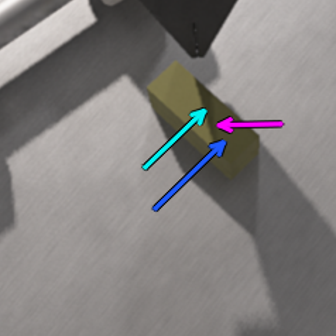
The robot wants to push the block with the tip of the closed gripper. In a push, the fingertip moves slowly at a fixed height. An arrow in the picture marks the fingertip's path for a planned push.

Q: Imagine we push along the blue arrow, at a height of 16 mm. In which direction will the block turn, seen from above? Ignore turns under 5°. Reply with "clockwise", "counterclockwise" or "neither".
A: counterclockwise
